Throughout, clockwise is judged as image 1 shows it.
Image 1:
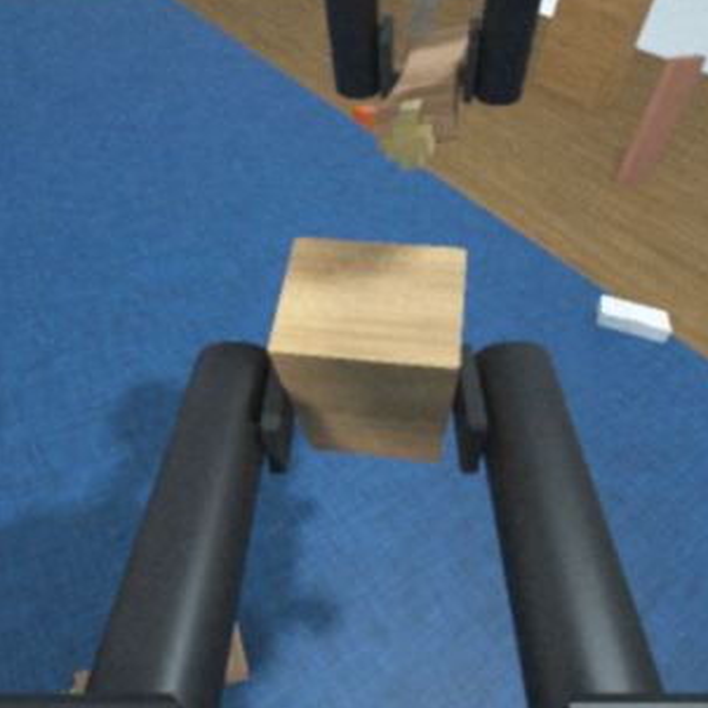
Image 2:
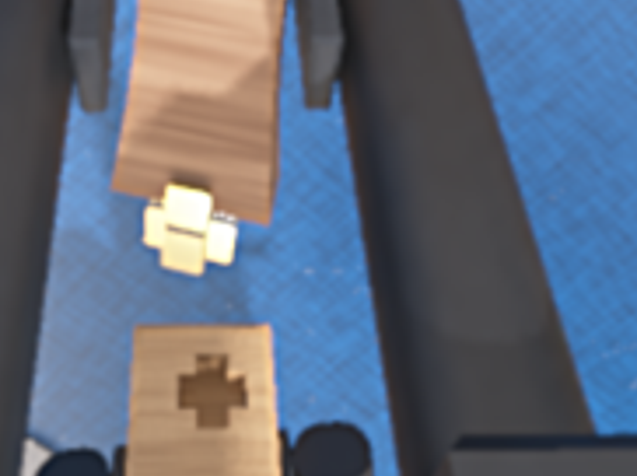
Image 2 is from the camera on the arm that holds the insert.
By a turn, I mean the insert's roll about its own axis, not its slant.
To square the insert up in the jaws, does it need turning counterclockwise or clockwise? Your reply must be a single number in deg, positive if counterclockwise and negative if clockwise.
-13
